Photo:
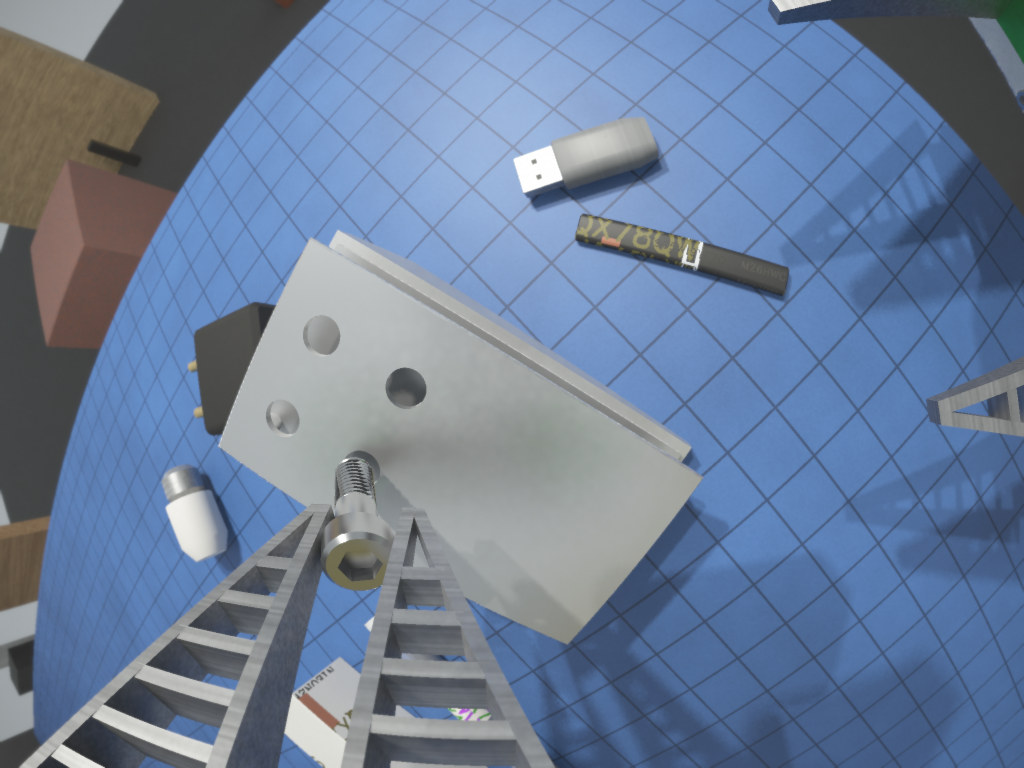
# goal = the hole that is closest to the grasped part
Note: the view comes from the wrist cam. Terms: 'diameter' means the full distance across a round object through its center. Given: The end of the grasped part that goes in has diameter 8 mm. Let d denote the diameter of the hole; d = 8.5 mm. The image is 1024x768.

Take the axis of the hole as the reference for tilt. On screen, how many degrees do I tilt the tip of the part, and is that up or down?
9°, down
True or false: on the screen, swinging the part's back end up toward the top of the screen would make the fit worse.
False
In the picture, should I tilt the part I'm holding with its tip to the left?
No
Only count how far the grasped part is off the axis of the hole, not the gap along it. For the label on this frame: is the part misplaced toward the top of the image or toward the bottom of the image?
Top
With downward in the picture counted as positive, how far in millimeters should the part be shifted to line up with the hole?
+0.6 mm
